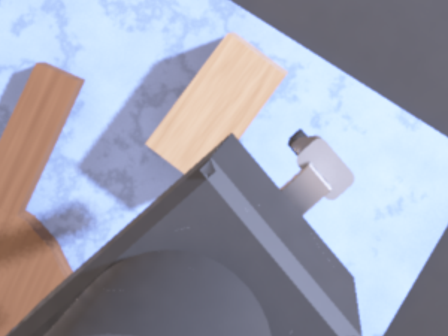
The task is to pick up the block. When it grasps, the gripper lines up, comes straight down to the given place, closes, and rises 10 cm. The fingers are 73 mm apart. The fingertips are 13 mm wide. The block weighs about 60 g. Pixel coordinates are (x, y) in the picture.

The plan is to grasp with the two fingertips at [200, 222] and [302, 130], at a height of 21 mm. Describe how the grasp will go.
The fingers miss it, and close on air.
